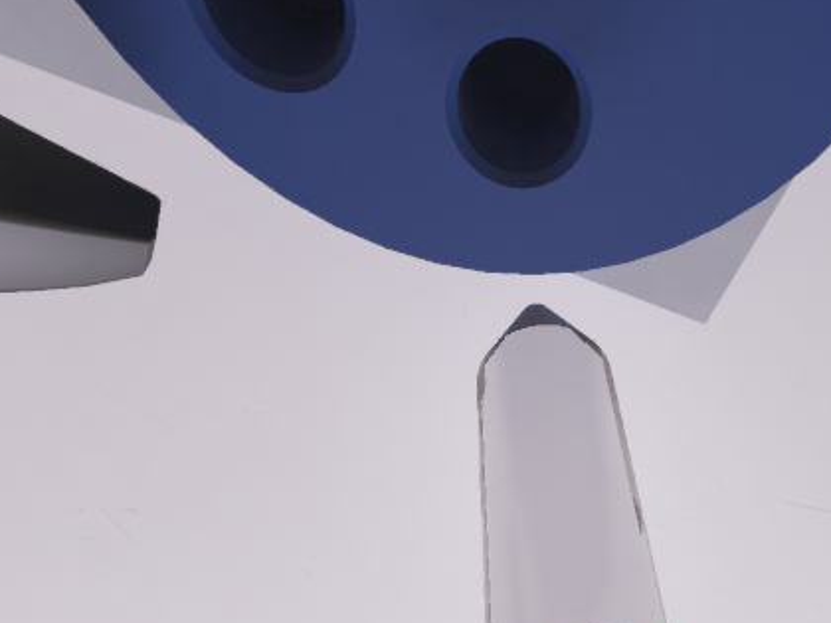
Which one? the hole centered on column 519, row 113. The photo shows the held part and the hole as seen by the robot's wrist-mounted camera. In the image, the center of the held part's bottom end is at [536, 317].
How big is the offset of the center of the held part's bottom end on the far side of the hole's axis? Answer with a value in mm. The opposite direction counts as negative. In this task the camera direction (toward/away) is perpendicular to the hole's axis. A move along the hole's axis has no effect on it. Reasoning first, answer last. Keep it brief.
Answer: Tip at [536, 317], hole at [519, 113]
Gap along the axis ≈ 32.0 mm
Pushed straight in, it lands at [535, 232]
Its miss has a component of 117.5 px away from the camera
Scale that way ≈ 5.23 px/mm
Offset = 117.5 / 5.23 = 22.5 mm
Answer: 22.5
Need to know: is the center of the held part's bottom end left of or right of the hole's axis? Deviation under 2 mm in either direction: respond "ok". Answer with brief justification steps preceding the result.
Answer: Tip at [536, 317], hole at [519, 113]
Gap along the axis ≈ 32.0 mm
Pushed straight in, it lands at [535, 232]
Its miss has a component of 15.3 px right
Scale that way ≈ 5.07 px/mm
Offset = 15.3 / 5.07 = 3.0 mm
Answer: right
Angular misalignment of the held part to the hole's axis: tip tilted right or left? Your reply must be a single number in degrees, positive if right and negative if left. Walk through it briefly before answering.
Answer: Tip at [536, 317]
50 mm back along its center line: [561, 512]
If it were straight, that would be at [539, 512]
The difference has a component of 22.0 px right
At about 7.03 px/mm, that's 22.0 / 7.03 = 3.1 mm
Its rear end leans asin(3.1 / 50) = 4° that way, so its tip points left
Answer: -4
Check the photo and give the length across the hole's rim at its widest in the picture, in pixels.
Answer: 138 px
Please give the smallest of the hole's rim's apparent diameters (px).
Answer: 124 px
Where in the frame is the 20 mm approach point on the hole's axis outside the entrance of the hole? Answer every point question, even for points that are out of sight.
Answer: [518, 159]
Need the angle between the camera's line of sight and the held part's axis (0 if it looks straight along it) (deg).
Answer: 32°
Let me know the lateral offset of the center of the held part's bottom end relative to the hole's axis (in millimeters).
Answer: 22.7 mm
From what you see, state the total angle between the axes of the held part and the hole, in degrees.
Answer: 4°
